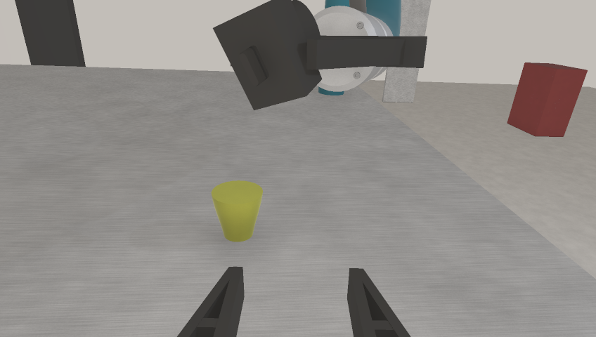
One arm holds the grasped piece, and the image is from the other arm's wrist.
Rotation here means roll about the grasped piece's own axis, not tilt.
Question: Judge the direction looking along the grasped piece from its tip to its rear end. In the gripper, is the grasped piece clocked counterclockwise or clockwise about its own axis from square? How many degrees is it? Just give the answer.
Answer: 19.5° counterclockwise
